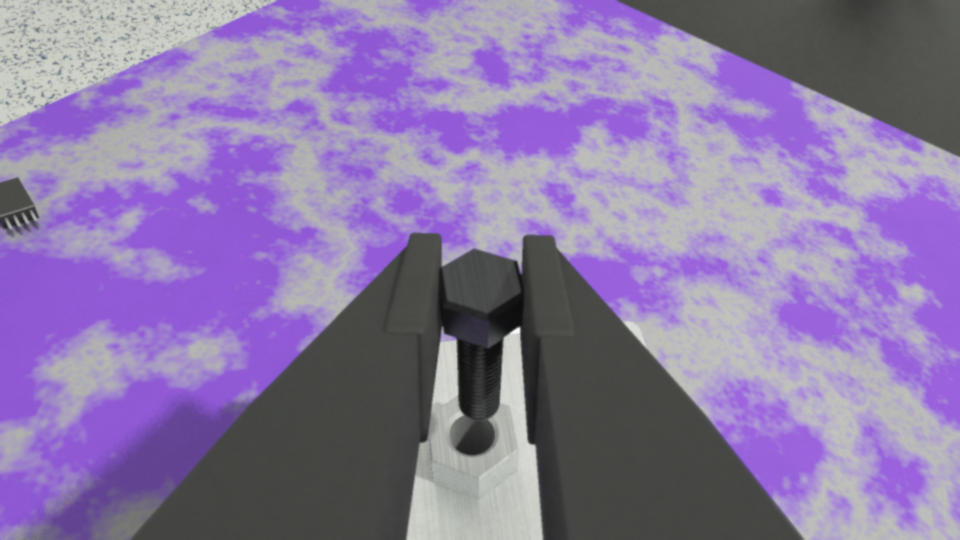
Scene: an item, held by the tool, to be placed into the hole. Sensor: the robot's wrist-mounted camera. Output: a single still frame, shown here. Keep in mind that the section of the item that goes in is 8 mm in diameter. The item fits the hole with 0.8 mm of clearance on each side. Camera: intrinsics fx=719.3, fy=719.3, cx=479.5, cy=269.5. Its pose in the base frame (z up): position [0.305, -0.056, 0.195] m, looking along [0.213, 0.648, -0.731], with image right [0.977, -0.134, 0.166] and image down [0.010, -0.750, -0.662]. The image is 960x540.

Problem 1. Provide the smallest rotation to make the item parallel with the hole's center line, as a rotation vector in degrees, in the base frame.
[0, 0, 0]
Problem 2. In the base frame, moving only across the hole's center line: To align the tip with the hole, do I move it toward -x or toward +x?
-x
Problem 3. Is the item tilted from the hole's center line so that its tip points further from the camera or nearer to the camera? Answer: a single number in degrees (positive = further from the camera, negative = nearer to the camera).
0.1
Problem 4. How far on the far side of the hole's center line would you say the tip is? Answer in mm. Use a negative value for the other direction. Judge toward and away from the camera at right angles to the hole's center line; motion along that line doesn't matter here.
-3.2
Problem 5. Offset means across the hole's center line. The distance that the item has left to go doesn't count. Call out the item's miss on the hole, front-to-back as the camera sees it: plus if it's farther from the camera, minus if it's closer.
-3.2 mm
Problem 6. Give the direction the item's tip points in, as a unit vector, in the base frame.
[0.16, 0.00, -0.99]
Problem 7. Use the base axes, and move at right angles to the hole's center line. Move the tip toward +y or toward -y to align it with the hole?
+y
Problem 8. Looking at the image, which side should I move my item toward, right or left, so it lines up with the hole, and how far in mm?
Left, 1.4 mm
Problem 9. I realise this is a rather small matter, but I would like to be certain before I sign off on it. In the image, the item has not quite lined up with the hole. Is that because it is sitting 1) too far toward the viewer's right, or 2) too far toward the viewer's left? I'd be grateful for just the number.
1
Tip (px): (479, 403)
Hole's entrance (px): (472, 432)
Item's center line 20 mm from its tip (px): (480, 341)
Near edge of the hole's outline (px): (471, 453)
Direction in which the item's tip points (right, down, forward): [-0.01, 0.65, 0.76]
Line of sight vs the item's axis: 30.2°
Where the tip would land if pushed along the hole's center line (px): (478, 446)
